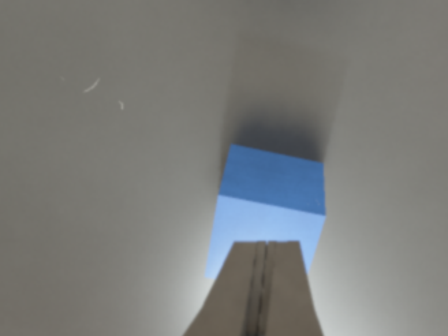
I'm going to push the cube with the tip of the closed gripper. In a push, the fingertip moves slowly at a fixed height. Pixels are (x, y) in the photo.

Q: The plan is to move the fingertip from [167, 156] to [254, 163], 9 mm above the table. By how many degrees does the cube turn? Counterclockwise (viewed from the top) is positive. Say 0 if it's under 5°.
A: -33
